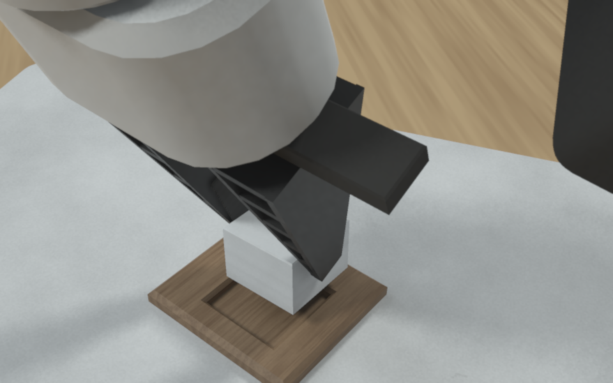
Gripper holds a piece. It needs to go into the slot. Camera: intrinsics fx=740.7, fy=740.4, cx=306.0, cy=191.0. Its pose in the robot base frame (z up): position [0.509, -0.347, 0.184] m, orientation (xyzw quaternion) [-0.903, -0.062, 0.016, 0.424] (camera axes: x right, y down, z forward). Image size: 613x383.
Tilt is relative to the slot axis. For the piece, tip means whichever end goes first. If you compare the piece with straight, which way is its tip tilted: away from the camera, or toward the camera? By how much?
Toward the camera, 4 degrees

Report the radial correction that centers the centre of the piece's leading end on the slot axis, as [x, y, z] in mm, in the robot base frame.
[-5.1, -5.5, 0.0]

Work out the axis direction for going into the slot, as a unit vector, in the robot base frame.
[0.00, 0.00, -1.00]

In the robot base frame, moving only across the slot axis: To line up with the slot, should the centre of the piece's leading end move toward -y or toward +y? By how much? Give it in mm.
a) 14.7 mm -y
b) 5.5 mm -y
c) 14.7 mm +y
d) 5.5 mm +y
b

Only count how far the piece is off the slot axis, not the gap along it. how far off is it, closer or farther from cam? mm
farther, 4.7 mm

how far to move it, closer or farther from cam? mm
closer, 4.7 mm
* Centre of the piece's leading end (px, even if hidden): (287, 272)
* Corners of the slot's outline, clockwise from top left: (206, 299), (265, 251), (331, 291), (273, 345)
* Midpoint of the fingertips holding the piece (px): (285, 240)
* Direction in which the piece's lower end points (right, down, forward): [0.00, 0.81, 0.58]
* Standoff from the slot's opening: 5.9 mm
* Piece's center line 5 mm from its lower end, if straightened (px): (287, 261)
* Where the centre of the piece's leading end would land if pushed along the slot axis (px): (287, 285)
